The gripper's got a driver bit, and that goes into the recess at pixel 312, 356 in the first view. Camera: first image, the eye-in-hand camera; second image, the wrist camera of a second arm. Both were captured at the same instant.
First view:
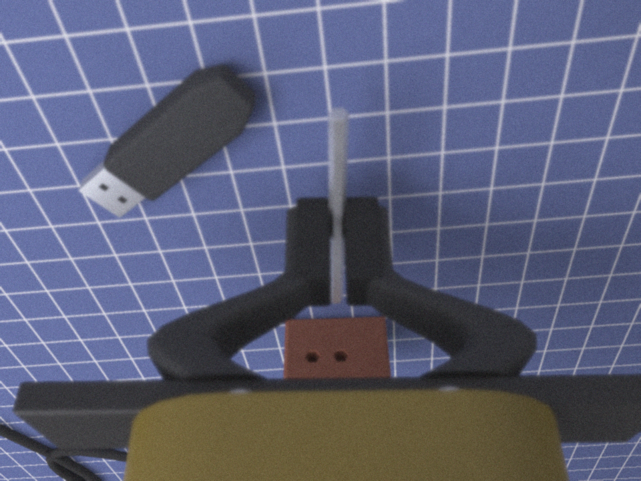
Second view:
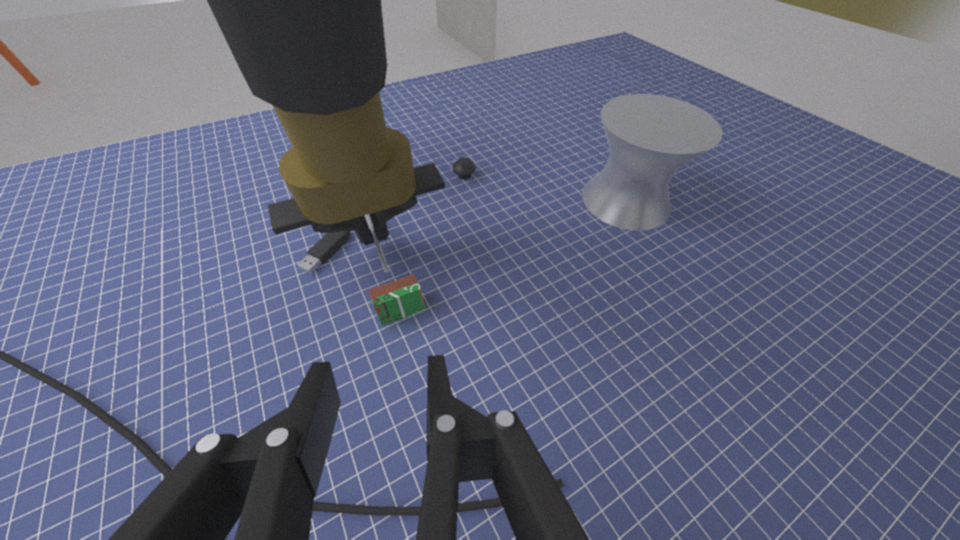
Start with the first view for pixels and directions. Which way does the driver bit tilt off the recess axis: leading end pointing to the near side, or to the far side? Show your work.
If it were straight, the driver bit would be seen about 38° from end-on
It's seen about 29° from end-on
Its tail end leans 38 - 29 = 9° to the near side, so its leading end points to the far side
=> far side

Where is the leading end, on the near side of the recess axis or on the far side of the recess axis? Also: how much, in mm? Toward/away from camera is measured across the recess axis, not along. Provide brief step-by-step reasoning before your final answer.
The first view: leading end at (336, 298), recess at (312, 356)
The second view: leading end at (387, 271), recess at (383, 293)
Let g be the gap along the axis, d the offset away from the first view's camera, and s the offset to the right in the first view
s ≈ 7.8 mm
In the first view it looks 15.1 mm out along the axis: 0.55 g + 0.84 d - 0.03 s = 15.1
In the second view it looks 14.8 mm out along the axis: 0.79 g - 0.61 d - 0.02 s = 14.8
Solving: g = 21.9 mm, d = 3.9 mm
=> 3.9 mm to the far side

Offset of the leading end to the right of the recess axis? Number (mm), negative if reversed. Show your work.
Leading end at (336, 298), recess at (312, 356)
Gap along the axis ≈ 21.9 mm
Pushed straight in, it lands at (337, 343)
Its miss has a component of 25.9 px right
Scale that way ≈ 3.31 px/mm
Offset = 25.9 / 3.31 = 7.8 mm
=> +7.8

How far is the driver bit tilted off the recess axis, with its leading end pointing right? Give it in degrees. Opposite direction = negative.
-1

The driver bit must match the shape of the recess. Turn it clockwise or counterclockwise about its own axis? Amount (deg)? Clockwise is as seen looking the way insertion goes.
1° clockwise
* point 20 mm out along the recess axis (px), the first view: (308, 316)
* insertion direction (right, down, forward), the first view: [0.04, 0.69, 0.72]
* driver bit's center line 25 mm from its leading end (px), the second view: (377, 245)
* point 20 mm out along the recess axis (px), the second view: (376, 272)
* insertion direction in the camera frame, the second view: [0.44, 0.71, -0.56]
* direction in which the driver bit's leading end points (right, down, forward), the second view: [0.41, 0.80, -0.43]
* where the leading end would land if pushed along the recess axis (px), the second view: (395, 292)
